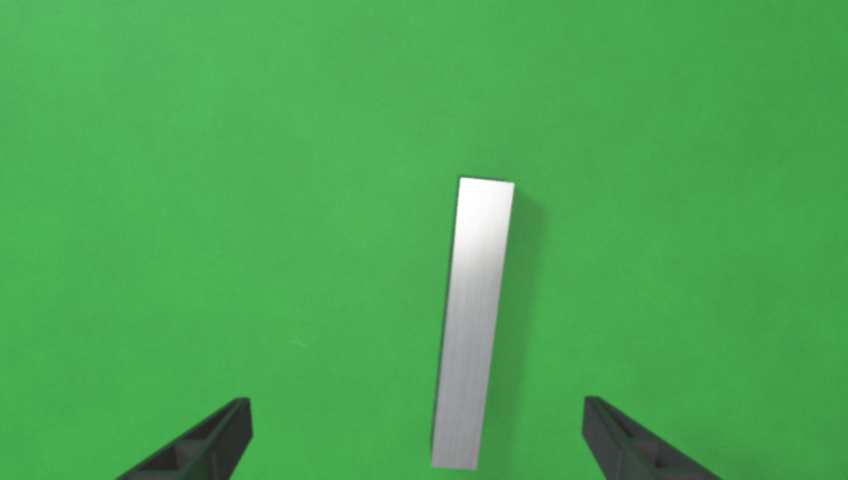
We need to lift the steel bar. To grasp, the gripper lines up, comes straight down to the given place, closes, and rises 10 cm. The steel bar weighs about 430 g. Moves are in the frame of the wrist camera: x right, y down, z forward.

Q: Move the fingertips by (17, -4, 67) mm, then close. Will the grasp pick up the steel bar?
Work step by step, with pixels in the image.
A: Open fingertips: (343, 352) and (570, 351)
Their height above the table: 7 mm
Way in: clear.
The fingers overlap it by 13 mm from their tips.
Width at the pads: 22 mm
Once gripped, the pads press on it about 5° from head-on.
Weight: about 430 g
Center of mass: (467, 325), 14 mm horizontally from the middle of where it's gripped
The pads can hold that.
Answer: Yes

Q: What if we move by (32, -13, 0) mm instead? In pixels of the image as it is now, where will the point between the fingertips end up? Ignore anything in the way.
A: (519, 375)

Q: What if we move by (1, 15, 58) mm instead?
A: (421, 400)

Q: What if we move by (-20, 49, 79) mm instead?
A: (378, 456)

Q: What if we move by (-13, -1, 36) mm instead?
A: (386, 378)
